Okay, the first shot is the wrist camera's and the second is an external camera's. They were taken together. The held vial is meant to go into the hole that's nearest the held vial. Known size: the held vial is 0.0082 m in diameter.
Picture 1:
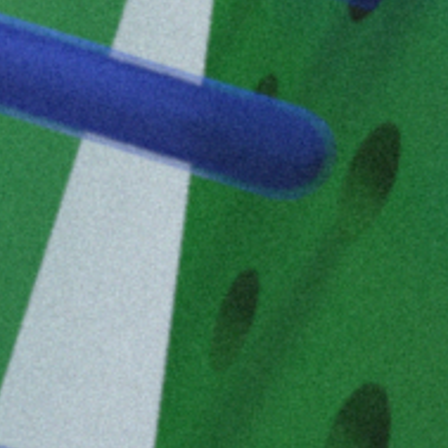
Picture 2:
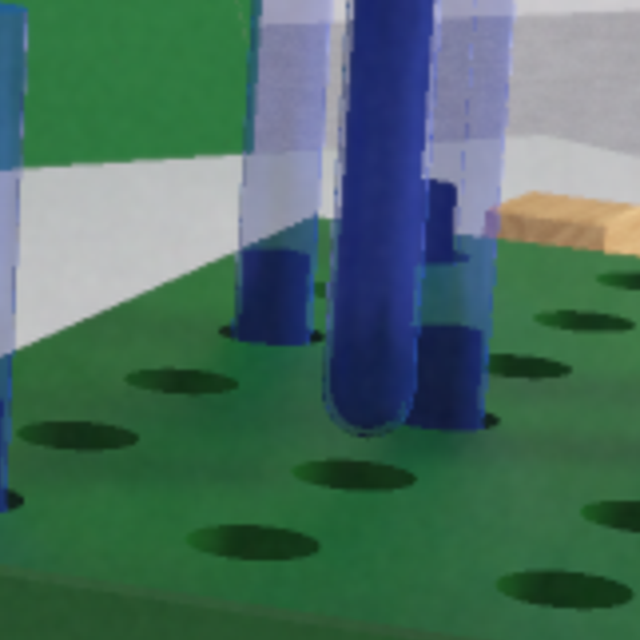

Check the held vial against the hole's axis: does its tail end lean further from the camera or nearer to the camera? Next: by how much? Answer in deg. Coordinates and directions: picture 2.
0°
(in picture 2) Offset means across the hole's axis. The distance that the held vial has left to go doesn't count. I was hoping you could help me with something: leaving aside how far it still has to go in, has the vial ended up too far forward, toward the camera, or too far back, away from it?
forward
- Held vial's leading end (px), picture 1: (330, 167)
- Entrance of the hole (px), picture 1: (366, 182)
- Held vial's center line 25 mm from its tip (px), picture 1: (55, 80)
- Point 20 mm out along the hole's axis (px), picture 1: (148, 113)
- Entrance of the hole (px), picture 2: (354, 475)
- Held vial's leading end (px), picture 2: (365, 436)
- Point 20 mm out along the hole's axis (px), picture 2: (368, 255)
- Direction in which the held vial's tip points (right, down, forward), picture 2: [-0.06, 0.97, 0.24]
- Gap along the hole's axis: 3.8 mm
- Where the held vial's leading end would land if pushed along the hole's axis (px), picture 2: (362, 477)
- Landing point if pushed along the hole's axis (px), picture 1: (372, 180)
